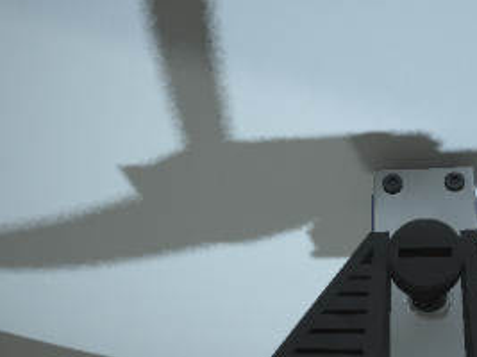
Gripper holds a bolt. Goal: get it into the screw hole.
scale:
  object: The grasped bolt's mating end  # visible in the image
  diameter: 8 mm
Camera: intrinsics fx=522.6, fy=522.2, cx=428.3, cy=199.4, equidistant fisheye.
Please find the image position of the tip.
[426, 293]

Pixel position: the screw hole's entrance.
[428, 294]

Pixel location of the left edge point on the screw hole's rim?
[409, 294]

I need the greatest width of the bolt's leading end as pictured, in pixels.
31

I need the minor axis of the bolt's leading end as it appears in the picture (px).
30

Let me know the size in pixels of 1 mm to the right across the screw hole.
4.1

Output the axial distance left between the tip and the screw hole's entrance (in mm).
0.1

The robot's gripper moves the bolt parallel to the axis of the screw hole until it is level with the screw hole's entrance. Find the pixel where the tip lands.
[426, 293]
